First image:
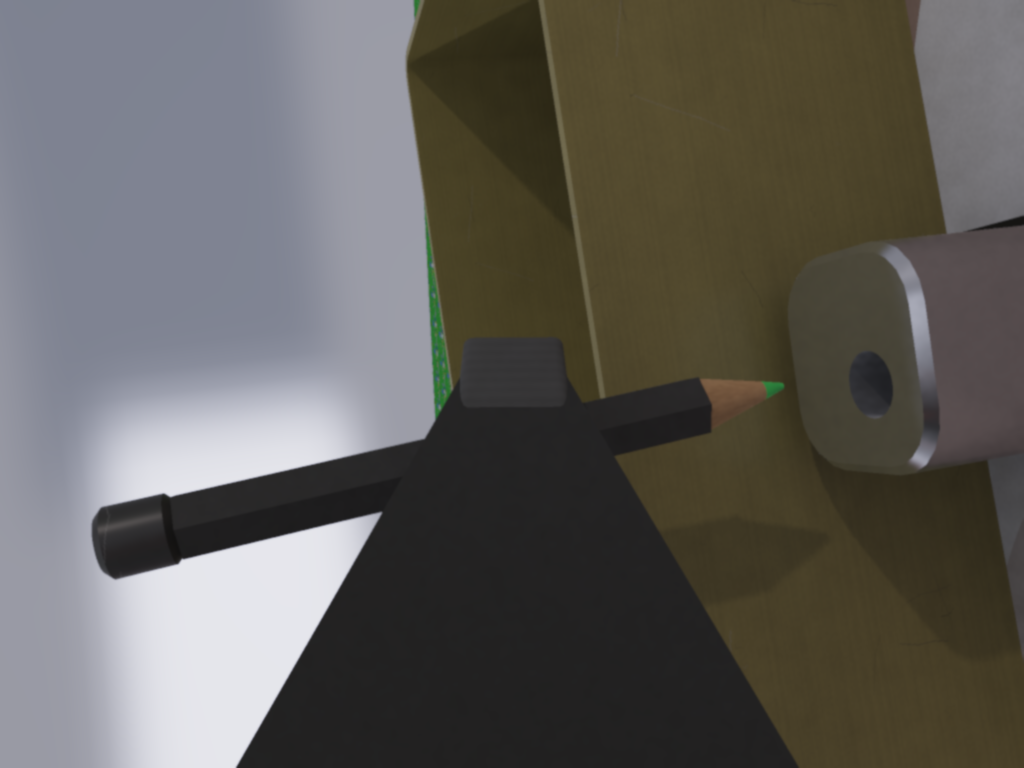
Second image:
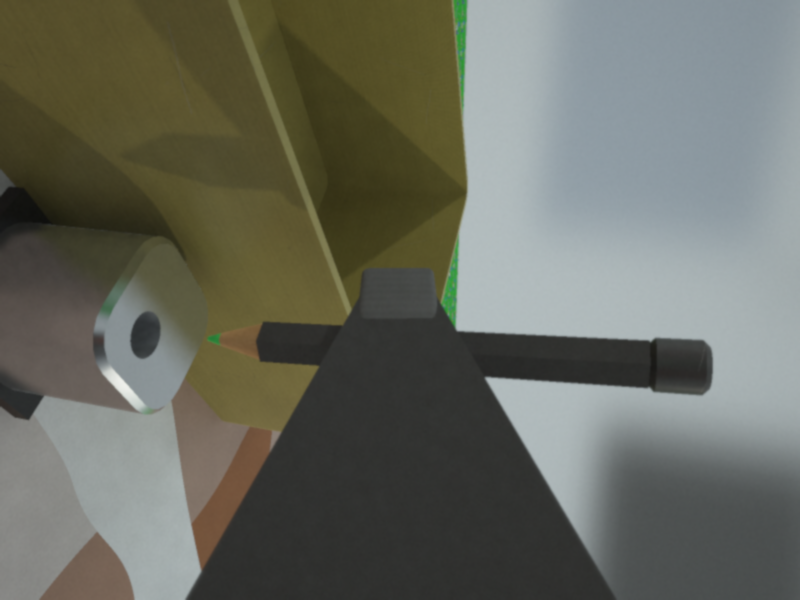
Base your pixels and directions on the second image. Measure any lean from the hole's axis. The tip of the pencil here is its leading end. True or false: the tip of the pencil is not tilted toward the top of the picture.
True
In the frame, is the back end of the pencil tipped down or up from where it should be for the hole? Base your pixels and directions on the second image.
up
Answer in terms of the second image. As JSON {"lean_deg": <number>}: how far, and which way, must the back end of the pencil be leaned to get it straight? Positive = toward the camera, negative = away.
{"lean_deg": -3}
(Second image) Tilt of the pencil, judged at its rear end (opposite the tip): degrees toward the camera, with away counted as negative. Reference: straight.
3°
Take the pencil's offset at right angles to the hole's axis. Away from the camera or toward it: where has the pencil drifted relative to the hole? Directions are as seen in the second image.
Away from it
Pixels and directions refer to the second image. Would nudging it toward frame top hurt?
Yes
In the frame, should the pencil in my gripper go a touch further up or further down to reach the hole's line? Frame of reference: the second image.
down
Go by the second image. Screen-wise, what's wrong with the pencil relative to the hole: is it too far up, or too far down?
It's too far up on the screen.
